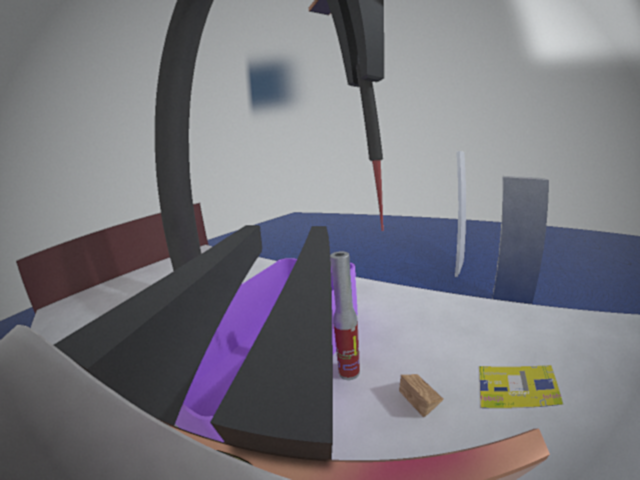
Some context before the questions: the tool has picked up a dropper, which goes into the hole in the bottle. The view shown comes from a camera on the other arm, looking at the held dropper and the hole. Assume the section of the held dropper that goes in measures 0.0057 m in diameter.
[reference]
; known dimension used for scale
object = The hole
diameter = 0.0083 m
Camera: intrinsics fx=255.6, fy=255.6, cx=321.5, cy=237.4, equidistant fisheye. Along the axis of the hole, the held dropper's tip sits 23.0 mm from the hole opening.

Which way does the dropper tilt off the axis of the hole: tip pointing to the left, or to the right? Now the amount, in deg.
right, 1 degree

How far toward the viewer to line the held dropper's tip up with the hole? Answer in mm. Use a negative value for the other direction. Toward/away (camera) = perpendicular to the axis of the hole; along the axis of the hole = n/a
-24.3

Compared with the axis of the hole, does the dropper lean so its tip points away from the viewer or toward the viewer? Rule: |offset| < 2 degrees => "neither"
toward

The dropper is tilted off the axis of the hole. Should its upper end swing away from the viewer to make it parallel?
no

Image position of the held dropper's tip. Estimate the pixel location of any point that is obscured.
(382, 230)

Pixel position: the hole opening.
(339, 254)

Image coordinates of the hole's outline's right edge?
(344, 254)

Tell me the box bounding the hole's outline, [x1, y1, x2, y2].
[334, 252, 344, 256]

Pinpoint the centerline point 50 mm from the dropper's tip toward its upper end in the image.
(375, 153)

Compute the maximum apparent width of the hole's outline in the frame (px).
11 px

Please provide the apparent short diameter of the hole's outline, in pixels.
4 px

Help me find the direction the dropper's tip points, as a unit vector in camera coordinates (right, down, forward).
[0.11, 0.97, 0.21]

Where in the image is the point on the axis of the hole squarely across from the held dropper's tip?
(336, 225)

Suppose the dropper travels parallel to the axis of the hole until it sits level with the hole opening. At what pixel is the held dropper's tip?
(383, 263)
